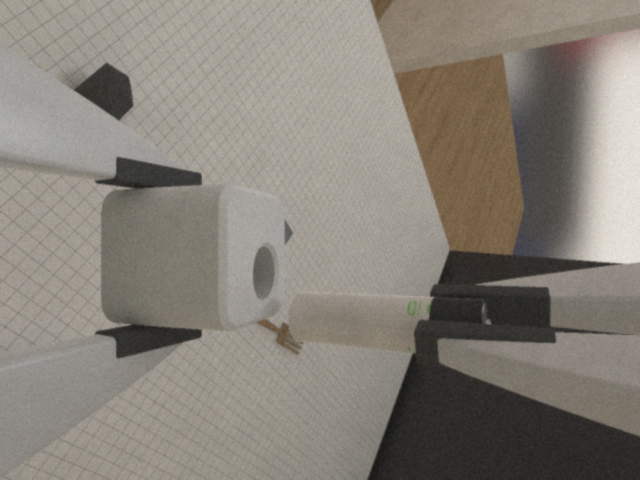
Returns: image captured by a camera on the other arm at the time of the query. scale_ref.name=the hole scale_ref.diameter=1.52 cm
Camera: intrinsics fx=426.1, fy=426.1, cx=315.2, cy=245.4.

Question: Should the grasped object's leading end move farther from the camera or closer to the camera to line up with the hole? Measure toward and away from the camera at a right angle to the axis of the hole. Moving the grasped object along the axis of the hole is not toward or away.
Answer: Closer

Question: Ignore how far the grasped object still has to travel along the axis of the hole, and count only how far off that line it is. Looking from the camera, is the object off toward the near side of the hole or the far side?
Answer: Far side

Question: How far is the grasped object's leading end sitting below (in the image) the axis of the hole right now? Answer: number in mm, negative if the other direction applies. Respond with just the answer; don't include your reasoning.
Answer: 11.9

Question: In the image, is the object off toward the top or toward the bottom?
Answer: Bottom

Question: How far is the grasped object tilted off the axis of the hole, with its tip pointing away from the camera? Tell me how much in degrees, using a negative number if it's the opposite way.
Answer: 7

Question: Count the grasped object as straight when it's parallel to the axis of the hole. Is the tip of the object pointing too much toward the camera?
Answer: No

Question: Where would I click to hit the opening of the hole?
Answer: [266, 273]

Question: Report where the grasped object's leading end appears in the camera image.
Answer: [299, 316]

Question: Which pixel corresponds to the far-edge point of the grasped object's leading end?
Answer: [310, 315]

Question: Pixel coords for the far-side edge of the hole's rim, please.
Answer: [277, 274]

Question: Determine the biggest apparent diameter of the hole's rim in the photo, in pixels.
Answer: 54 px

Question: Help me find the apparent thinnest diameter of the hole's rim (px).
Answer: 23 px

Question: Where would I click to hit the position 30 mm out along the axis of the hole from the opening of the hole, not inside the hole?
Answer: [372, 275]

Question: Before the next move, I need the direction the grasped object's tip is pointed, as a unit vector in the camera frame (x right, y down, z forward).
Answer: [-0.90, 0.01, 0.43]

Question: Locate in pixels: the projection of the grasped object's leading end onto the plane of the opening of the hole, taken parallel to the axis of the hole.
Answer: [275, 314]
